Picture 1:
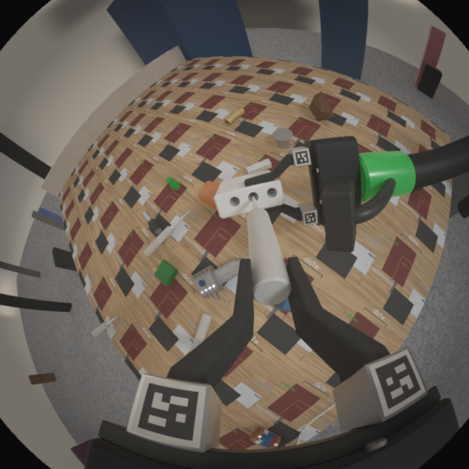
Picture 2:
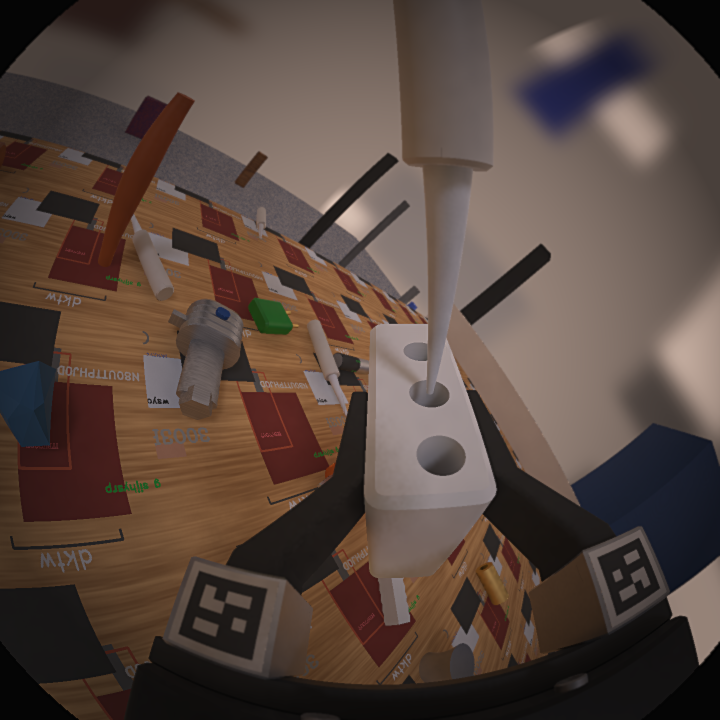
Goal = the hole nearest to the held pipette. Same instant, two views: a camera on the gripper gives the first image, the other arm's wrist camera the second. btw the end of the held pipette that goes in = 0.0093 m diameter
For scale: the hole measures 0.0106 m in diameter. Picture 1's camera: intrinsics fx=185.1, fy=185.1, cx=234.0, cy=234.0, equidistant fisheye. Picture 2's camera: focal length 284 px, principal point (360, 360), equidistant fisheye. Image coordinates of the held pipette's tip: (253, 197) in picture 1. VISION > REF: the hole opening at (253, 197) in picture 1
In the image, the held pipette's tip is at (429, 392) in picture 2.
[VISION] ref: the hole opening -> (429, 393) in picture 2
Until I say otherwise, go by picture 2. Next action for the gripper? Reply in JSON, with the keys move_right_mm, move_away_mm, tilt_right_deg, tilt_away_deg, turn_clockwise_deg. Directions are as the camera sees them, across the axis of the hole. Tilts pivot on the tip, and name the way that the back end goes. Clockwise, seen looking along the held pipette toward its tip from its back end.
{"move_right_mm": 0.0, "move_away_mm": 0.0, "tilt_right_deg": 0, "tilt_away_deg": 0, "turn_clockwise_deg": 0}
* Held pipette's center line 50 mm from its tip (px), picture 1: (257, 216)
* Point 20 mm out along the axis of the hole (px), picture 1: (254, 203)
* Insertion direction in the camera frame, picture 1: [0.03, -0.48, 0.88]
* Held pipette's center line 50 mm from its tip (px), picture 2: (447, 179)
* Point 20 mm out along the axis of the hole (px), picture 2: (438, 323)
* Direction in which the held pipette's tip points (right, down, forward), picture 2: [0.04, 0.82, 0.57]
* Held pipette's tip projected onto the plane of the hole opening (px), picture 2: (429, 393)
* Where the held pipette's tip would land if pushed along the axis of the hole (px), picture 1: (253, 197)
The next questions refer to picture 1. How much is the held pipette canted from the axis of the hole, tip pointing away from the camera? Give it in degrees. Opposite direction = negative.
0
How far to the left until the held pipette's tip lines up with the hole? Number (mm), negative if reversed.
0.0
